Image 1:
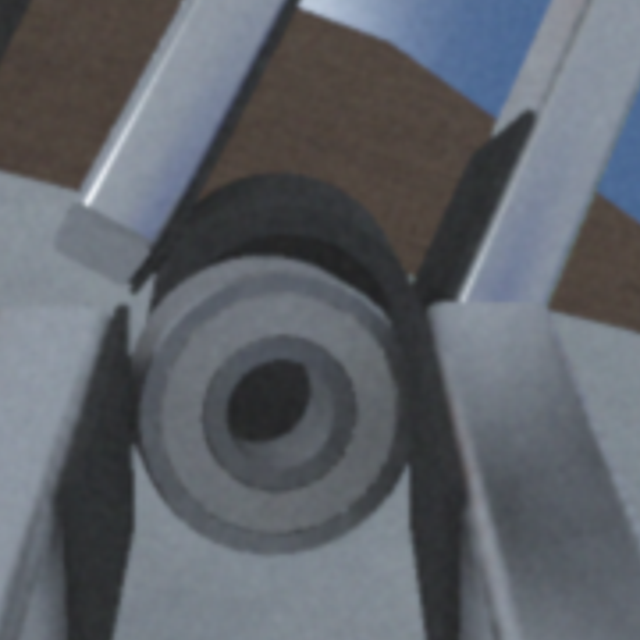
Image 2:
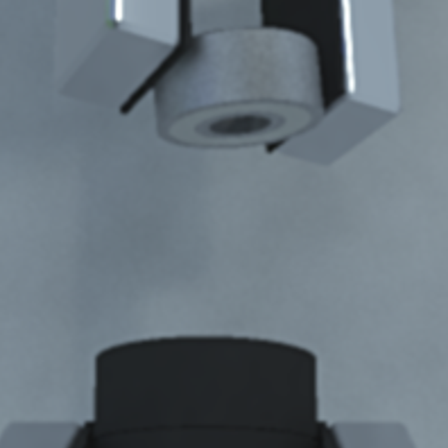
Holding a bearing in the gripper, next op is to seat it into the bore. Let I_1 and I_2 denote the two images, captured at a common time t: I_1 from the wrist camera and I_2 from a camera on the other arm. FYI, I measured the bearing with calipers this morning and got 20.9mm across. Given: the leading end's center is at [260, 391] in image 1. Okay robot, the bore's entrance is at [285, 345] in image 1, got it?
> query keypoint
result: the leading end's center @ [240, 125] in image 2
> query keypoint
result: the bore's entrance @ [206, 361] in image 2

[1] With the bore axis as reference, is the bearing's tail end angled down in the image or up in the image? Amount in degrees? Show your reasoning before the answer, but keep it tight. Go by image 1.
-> Leading end at [260, 391]
10 mm back along its center line: [283, 416]
If it were straight, that would be at [263, 426]
The difference has a component of 8.7 px up in the image
At about 13.62 px/mm, that's 8.7 / 13.62 = 0.6 mm
Its tail end leans asin(0.6 / 10) = 3° that way, so its leading end points down in the image
Final answer: up, 3 degrees

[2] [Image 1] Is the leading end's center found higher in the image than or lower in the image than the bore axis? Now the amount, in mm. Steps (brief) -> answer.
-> Leading end at [260, 391], bore at [285, 345]
Gap along the axis ≈ 29.8 mm
Pushed straight in, it lands at [253, 311]
Its miss has a component of 34.0 px up in the image
Scale that way ≈ 10.53 px/mm
Offset = 34.0 / 10.53 = 3.2 mm
Final answer: higher, 3.2 mm
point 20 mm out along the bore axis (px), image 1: [293, 399]
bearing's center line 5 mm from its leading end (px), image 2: [236, 87]
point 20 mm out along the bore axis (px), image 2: [206, 203]
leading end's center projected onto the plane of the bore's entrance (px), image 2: [241, 358]

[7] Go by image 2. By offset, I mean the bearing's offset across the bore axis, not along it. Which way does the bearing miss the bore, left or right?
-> right

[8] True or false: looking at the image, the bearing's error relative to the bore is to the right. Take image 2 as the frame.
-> True
